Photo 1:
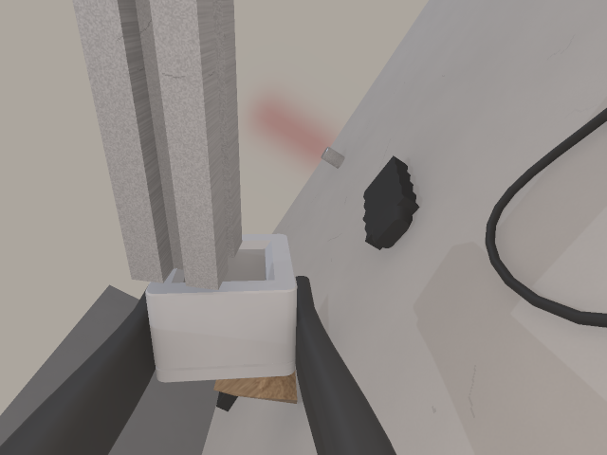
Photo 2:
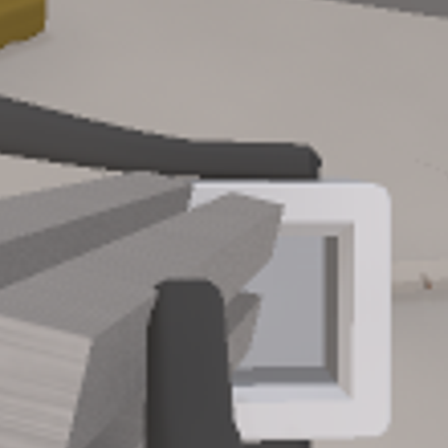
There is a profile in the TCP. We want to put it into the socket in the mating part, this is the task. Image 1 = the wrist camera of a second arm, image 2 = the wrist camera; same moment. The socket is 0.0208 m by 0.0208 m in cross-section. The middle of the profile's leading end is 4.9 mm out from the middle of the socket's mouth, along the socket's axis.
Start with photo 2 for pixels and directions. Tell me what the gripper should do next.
Tilt the profile's back end 9 degrees right, pivoting on its leading end. Twist it 13 degrees counterclockwise, as seen from its back end. Move the profile 10 mm right and 8 mm toward the bottom of the picture. Then slide it straight in.
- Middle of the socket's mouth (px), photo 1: [227, 259]
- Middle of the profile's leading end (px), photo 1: [191, 259]
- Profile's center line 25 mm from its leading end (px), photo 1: [180, 162]
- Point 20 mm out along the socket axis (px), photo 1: [223, 188]
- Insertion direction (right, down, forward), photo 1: [-0.03, 0.93, 0.37]
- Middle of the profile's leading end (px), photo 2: [195, 259]
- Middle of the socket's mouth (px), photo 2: [264, 312]
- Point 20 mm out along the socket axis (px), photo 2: [275, 329]
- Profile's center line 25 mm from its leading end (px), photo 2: [169, 276]
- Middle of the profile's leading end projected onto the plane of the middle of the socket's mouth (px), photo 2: [194, 256]
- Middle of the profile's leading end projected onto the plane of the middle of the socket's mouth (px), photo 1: [192, 277]
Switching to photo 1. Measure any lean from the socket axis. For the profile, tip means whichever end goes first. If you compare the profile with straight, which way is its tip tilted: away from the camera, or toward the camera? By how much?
Away from the camera, 9 degrees
